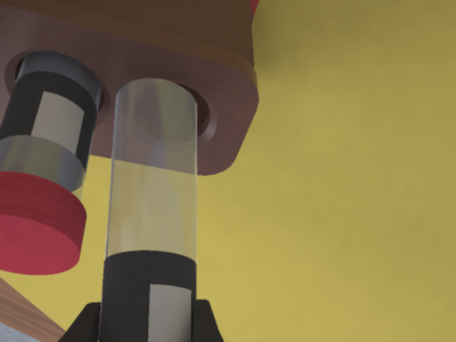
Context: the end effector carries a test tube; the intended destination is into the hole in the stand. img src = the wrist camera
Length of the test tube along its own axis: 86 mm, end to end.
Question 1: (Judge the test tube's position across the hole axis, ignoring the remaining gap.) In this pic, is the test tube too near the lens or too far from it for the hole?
Too near
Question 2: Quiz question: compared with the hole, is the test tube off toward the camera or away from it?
Toward it
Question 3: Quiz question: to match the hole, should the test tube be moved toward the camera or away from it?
Away from it
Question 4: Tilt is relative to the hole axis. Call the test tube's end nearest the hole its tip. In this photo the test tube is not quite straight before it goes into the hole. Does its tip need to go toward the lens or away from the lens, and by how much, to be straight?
Away from the lens, 12.4°
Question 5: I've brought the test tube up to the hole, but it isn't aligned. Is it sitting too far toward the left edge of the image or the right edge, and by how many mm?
The left edge, 4 mm
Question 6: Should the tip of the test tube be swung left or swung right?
It should be swung right.
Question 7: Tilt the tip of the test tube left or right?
Right
